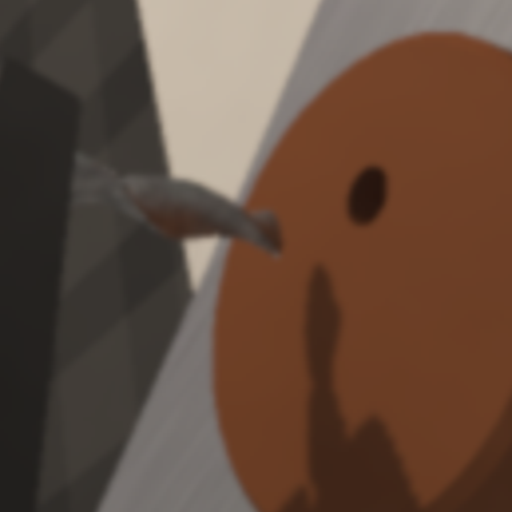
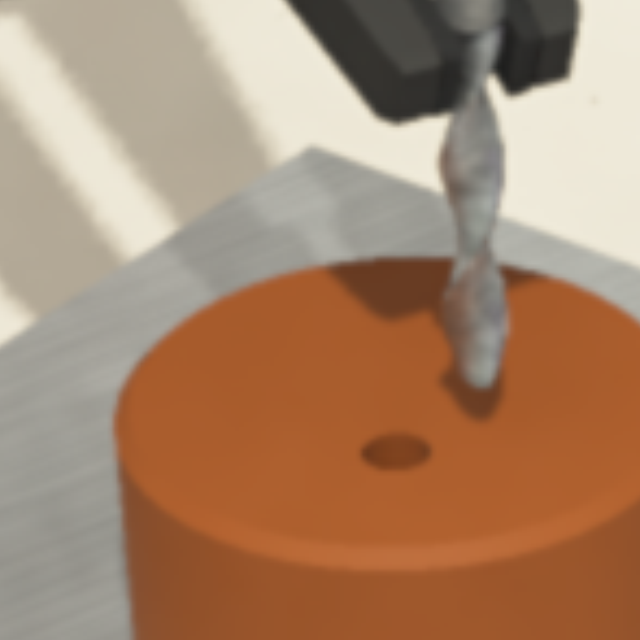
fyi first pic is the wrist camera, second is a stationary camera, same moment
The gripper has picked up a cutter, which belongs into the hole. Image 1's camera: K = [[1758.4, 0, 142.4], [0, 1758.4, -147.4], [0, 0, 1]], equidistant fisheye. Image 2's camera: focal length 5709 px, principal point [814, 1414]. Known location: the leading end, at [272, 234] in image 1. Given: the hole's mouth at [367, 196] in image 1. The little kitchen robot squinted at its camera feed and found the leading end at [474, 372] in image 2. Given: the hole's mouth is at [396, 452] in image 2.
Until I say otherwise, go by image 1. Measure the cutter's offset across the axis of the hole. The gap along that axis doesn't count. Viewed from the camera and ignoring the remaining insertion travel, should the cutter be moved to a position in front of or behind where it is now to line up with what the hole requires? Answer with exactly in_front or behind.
in_front
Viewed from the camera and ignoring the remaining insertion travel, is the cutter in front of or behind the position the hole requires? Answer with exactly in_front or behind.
behind
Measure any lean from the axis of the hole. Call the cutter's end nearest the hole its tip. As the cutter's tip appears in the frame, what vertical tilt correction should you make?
Tip tilted down
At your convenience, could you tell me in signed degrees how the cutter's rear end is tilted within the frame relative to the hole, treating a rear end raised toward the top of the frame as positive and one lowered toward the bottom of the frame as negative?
-1.9°
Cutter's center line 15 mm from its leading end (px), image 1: [139, 198]
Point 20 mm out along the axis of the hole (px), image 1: [195, 139]
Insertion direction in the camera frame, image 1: [0.83, 0.35, 0.44]
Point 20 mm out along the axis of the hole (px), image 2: [385, 247]
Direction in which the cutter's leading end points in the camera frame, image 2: [-0.03, 0.76, 0.65]
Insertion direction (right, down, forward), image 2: [0.00, 0.75, 0.67]
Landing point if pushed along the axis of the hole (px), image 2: [477, 430]
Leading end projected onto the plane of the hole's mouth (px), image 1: [320, 248]
